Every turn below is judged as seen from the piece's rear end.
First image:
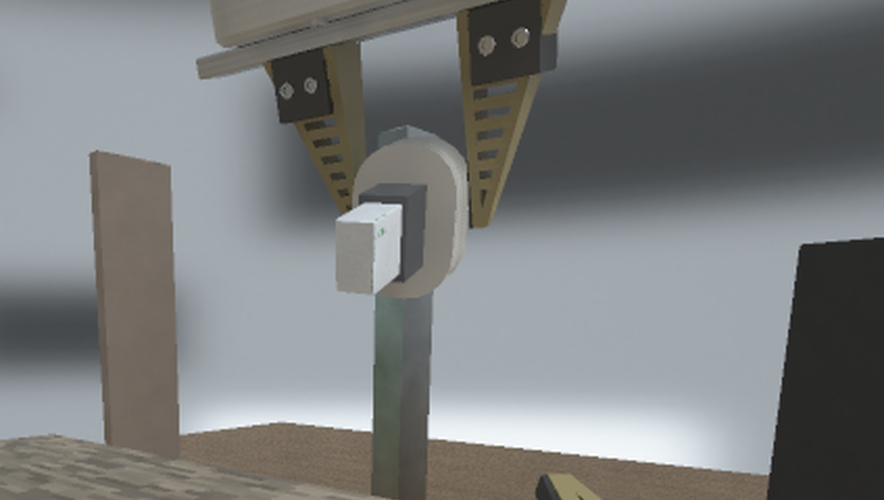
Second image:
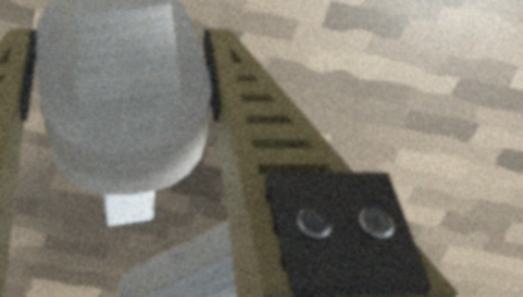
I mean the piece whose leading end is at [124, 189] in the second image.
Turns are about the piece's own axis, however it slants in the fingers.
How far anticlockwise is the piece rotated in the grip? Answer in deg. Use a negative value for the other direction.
8.3
